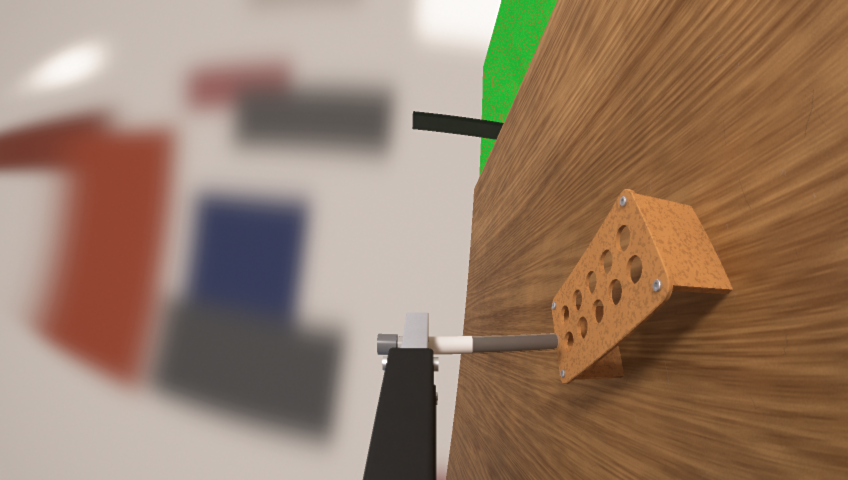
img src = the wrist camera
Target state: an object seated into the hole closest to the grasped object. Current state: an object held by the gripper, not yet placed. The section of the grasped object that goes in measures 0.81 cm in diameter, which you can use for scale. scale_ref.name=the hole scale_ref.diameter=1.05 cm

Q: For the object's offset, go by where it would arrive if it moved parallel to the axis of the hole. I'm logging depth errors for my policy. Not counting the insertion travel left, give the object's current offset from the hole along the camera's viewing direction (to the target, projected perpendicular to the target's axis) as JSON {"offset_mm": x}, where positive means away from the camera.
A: {"offset_mm": -3.9}

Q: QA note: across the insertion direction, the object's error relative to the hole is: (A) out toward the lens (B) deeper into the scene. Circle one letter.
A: A

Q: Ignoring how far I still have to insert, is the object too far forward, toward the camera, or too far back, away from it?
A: It's too far forward.

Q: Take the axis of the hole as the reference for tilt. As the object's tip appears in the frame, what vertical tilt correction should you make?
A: Tip tilted down

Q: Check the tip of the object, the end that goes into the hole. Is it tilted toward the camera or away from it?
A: Toward the camera

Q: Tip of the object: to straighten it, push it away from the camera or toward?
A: Away
